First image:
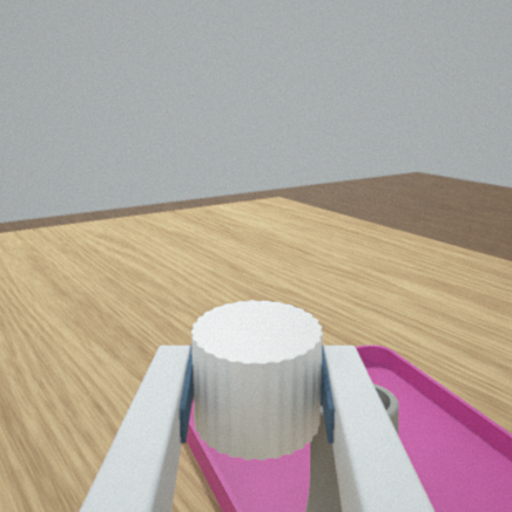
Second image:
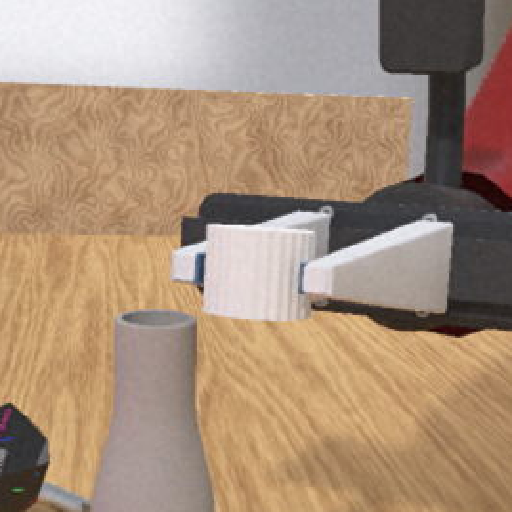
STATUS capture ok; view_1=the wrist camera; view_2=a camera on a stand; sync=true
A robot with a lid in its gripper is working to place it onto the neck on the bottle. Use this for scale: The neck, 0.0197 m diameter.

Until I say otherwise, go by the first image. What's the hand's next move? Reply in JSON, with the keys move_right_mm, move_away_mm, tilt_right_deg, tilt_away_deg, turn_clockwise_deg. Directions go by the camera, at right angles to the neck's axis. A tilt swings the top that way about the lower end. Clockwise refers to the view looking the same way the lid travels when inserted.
{"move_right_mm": 20.9, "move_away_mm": 12.2, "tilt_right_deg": -1, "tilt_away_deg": 6, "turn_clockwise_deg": 0}
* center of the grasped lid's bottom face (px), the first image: (257, 418)
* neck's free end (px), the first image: (354, 399)
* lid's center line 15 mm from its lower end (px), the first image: (257, 354)
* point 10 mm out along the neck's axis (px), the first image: (354, 357)
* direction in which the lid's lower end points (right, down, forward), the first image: [0.00, 0.97, 0.26]
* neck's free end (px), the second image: (155, 317)
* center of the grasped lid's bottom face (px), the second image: (257, 313)
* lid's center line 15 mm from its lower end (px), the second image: (260, 251)
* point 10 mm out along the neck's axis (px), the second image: (156, 276)
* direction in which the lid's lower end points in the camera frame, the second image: [-0.07, 0.99, 0.09]
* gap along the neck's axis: 1.5 mm
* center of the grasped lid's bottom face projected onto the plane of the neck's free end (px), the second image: (256, 320)
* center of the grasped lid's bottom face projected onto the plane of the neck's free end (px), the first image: (257, 425)
